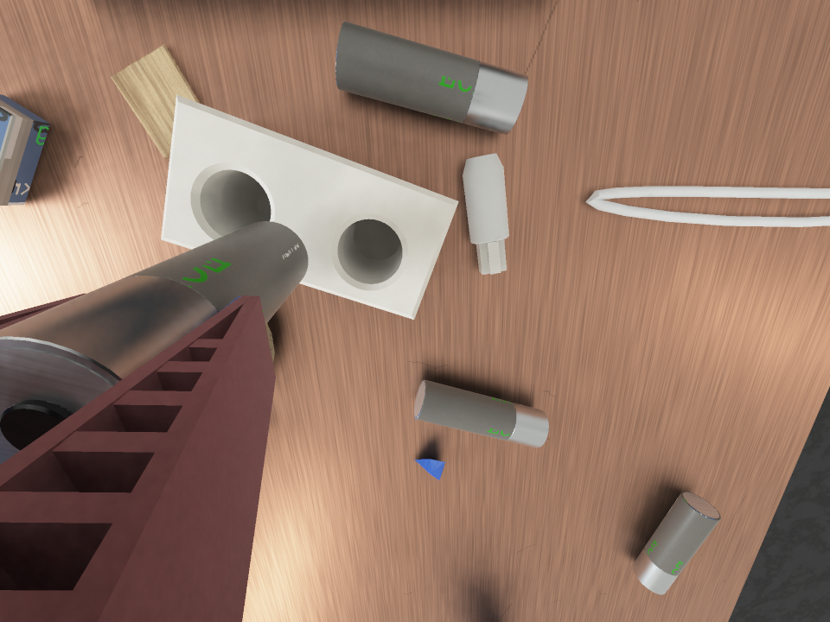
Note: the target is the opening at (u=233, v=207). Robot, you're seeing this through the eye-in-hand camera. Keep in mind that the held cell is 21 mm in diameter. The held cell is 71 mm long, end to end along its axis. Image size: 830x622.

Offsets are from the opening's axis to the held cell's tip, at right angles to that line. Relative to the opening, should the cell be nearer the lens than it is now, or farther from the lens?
Farther

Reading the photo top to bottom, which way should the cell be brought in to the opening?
Toward the top

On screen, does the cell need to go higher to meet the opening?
Yes

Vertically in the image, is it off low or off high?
Low

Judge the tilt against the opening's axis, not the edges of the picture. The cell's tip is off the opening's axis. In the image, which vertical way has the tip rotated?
Up
